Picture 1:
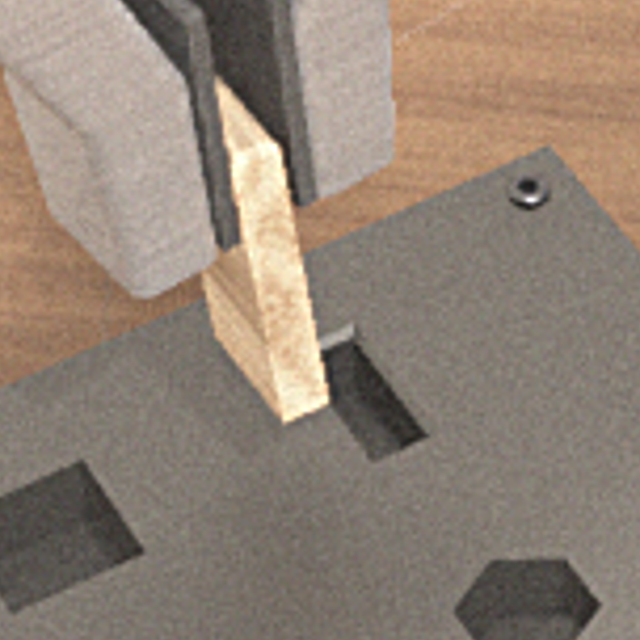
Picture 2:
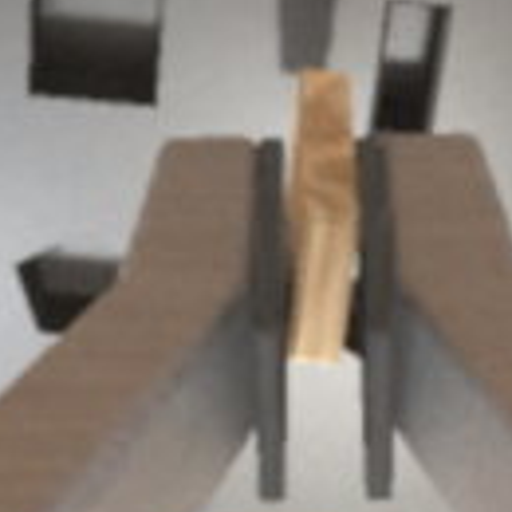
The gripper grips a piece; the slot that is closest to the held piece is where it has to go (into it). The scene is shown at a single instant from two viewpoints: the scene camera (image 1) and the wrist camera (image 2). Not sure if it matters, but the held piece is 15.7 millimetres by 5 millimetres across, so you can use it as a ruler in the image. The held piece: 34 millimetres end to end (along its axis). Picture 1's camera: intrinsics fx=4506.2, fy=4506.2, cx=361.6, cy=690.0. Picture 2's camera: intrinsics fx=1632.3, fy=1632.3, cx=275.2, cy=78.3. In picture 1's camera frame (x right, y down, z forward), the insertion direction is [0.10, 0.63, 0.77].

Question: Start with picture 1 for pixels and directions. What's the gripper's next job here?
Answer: Tilt the piece's tail end 5° towards the camera, pivoting on its leading end. Shift the piece 9 mm right and 6 mm away from the camera. Then push it straight in.
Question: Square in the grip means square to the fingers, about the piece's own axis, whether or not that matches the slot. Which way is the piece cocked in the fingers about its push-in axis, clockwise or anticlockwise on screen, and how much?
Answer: clockwise, 8°
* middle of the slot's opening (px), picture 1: (363, 392)
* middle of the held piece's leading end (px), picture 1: (272, 374)
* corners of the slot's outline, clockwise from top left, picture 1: (300, 354), (351, 330), (428, 431), (376, 455)
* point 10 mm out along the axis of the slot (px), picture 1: (353, 323)
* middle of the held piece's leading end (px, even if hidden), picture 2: (316, 134)
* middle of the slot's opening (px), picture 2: (409, 74)
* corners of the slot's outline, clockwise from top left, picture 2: (392, 5), (445, 10), (424, 139), (373, 134)
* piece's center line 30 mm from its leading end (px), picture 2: (321, 273)
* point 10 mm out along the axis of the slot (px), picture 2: (414, 117)
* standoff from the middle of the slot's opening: 11 mm
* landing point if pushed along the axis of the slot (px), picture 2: (315, 85)
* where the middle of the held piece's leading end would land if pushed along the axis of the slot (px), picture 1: (284, 449)
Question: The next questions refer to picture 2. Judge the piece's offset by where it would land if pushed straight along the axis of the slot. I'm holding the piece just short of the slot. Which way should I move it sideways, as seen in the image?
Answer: Right.
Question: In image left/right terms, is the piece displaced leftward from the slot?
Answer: Yes
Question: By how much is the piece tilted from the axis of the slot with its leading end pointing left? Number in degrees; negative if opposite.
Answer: 1
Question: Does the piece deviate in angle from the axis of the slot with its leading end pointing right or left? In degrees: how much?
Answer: left, 1°
